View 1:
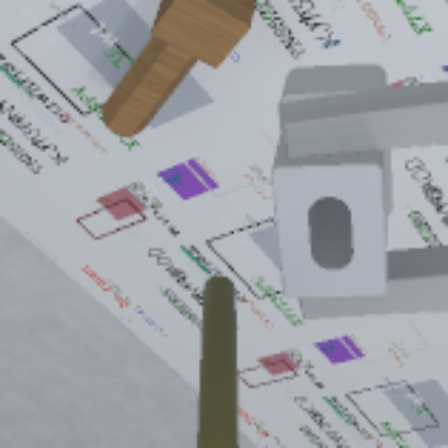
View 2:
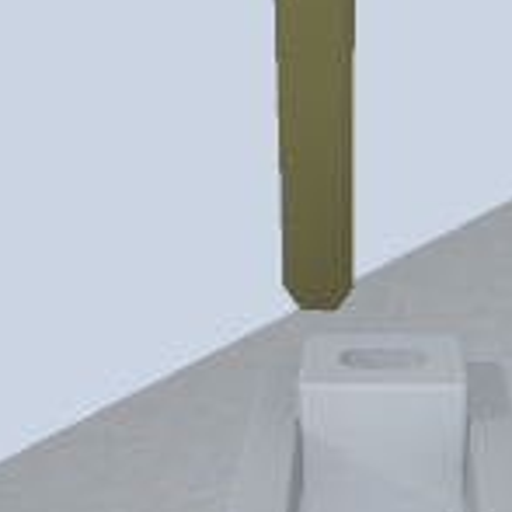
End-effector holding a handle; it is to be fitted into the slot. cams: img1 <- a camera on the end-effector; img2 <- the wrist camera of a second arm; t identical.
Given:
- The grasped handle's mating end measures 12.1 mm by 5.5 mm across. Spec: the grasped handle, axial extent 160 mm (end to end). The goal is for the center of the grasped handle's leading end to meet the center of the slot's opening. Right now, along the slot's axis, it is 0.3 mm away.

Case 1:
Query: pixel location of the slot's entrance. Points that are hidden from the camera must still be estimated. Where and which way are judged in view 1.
[330, 234]
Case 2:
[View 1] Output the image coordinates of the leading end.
[220, 296]
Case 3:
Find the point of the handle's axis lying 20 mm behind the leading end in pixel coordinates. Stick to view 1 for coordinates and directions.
[219, 351]
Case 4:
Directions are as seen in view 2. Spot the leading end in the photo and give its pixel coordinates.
[318, 305]
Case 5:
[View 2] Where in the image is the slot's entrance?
[383, 358]
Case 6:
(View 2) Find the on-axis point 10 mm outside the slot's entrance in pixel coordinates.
[383, 297]
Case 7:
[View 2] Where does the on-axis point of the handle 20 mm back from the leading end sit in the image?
[317, 199]
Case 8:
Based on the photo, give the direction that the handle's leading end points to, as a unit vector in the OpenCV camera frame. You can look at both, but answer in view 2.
[-0.01, 0.90, 0.43]
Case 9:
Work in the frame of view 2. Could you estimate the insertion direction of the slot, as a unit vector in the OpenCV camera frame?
[0.00, 0.95, 0.31]
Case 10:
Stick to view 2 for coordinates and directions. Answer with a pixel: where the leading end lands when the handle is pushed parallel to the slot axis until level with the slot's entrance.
[318, 307]
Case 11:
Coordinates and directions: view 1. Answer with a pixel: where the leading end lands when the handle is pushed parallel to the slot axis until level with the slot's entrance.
[220, 295]
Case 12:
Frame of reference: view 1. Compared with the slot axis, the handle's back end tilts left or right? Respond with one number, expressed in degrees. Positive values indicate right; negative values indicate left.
7
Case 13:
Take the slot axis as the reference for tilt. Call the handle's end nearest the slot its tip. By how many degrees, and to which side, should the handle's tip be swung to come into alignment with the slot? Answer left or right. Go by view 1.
7 degrees, right
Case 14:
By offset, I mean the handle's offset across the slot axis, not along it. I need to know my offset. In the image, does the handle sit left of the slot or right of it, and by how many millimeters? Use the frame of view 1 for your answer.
Left of it, 16.7 mm
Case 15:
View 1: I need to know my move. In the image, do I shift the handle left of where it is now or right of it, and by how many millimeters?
Right of it, 16.7 mm
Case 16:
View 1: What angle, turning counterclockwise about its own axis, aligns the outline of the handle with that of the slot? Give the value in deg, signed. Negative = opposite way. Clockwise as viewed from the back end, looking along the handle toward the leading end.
4
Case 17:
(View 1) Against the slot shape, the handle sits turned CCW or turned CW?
CW
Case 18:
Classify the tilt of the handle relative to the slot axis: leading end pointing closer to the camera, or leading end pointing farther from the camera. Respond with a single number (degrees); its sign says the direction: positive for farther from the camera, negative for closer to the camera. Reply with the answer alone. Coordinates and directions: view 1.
3
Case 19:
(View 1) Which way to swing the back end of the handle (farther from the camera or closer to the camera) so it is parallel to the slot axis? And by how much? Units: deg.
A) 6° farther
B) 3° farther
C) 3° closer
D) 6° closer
B
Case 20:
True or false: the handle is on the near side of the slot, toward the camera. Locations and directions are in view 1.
False
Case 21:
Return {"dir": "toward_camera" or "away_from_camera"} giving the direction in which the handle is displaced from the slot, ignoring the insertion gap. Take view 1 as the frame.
{"dir": "away_from_camera"}
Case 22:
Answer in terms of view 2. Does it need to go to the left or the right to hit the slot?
right
